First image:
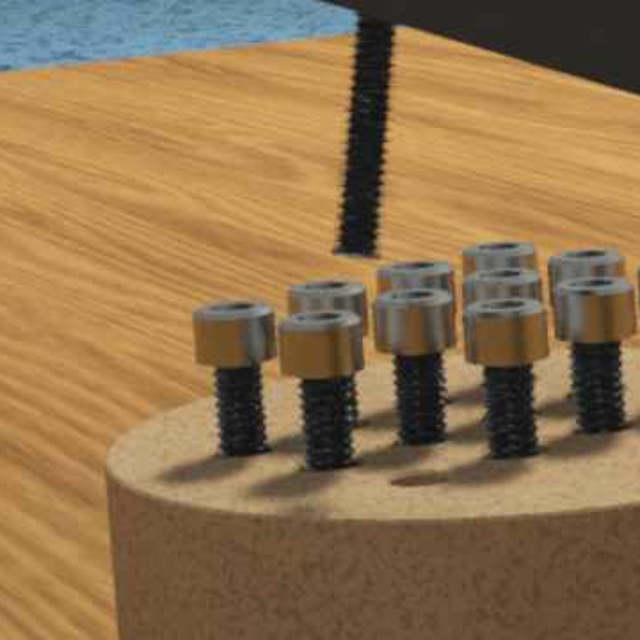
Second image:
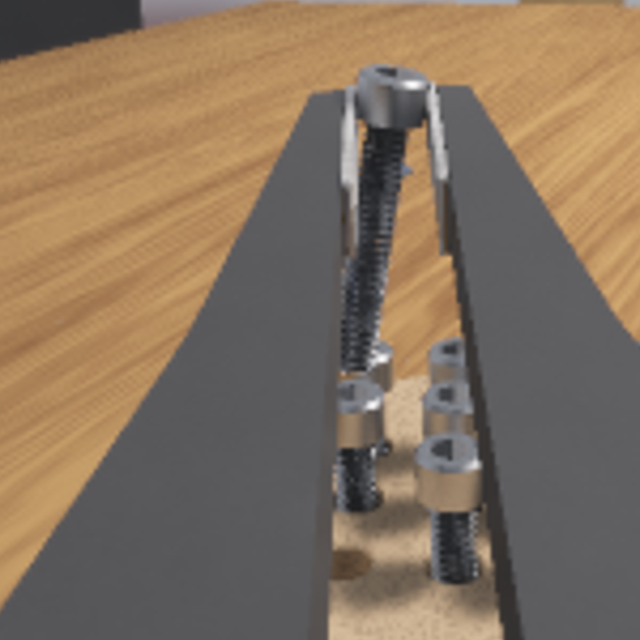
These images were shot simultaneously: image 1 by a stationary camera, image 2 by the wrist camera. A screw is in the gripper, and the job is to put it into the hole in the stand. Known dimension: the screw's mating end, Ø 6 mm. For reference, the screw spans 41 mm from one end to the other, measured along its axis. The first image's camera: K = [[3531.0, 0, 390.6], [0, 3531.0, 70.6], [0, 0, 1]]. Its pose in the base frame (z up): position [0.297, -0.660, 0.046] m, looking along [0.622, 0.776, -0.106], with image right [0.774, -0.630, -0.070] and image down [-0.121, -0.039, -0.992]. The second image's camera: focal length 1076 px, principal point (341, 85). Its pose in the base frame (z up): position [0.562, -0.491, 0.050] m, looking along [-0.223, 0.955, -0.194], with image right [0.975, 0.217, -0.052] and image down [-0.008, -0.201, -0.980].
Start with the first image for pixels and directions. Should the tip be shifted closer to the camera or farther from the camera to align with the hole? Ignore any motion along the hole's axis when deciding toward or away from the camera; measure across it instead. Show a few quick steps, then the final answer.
The first image: tip at (356, 256), hole at (420, 478)
The second image: tip at (352, 365), hole at (344, 561)
Let g be the gap along the axis, d the offset away from the first image's camera, and s the offset to the right in the first image
s ≈ -5.3 mm
In the first image it looks 24.4 mm out along the axis: 0.98 g + 0.22 d = 24.4
In the second image it looks 2.6 mm across the axis (right is positive): 0.8 d + 0.6 s = 2.6
Solving: g = 23.3 mm, d = 7.2 mm
=> Closer

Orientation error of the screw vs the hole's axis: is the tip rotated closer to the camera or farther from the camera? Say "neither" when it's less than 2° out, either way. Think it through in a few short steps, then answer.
If it were straight, the screw would be seen about 81° from end-on
It's seen about 87° from end-on
Its rear end leans 87 - 81 = 6° farther from the camera, so its tip points closer to the camera
=> Closer

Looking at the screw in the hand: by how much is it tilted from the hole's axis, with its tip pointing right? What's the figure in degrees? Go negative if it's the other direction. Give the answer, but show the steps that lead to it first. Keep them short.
Tip at (356, 256)
20 mm back along its center line: (371, 74)
If it were straight, that would be at (343, 74)
The difference has a component of 28.8 px right
At about 9.2 px/mm, that's 28.8 / 9.2 = 3.1 mm
Its rear end leans asin(3.1 / 20) = 9° that way, so its tip points left
=> -9

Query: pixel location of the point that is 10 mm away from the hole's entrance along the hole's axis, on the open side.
(414, 386)

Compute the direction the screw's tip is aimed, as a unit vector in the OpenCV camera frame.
[-0.09, 1.00, 0.00]

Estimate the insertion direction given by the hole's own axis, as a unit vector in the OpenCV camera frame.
[0.07, 0.99, 0.11]

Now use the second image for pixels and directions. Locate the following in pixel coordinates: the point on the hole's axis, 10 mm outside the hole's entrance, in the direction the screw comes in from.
(340, 492)

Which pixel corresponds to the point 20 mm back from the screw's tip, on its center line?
(372, 227)

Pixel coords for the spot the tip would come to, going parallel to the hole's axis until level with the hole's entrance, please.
(360, 521)

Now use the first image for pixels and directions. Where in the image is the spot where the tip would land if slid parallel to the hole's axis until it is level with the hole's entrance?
(371, 467)
